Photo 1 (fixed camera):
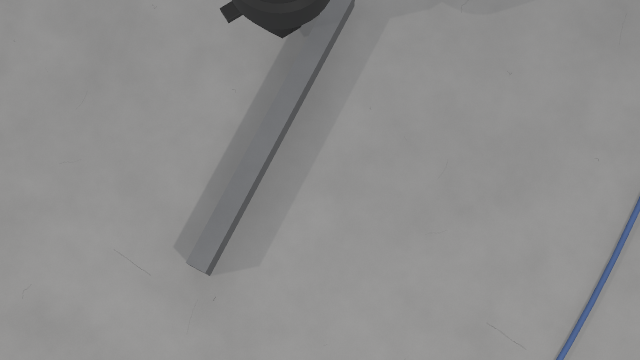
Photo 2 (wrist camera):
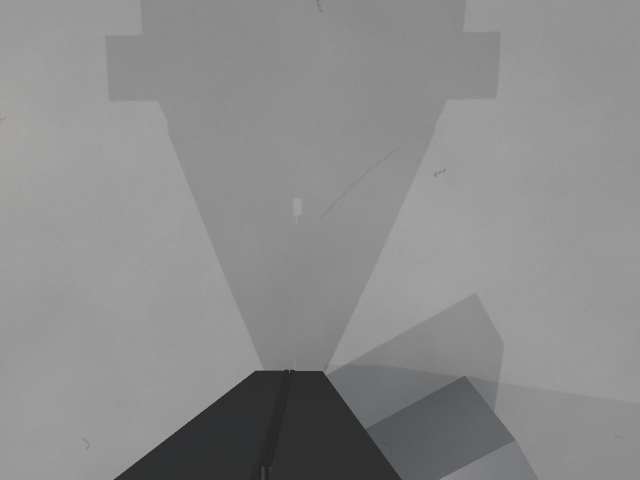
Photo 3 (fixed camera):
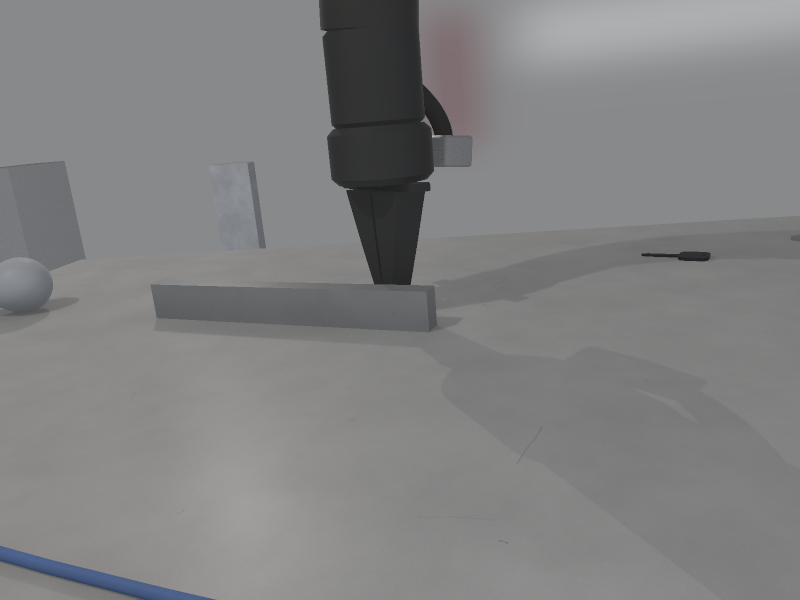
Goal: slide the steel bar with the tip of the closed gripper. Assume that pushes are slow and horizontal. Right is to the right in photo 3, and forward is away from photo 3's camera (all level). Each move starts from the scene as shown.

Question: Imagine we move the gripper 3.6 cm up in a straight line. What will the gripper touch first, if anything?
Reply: Nothing

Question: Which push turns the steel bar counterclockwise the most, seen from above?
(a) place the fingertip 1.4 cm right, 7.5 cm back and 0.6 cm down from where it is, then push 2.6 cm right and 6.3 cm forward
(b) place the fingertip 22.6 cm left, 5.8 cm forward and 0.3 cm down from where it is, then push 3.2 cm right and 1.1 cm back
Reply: (a)

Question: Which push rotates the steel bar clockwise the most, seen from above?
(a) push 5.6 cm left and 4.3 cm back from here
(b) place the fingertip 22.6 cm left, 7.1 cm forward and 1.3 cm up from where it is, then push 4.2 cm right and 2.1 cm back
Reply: (a)

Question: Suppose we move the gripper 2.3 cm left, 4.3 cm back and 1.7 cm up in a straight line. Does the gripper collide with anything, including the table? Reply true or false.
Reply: true

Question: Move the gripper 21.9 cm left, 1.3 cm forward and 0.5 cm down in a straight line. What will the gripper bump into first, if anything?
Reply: The steel bar
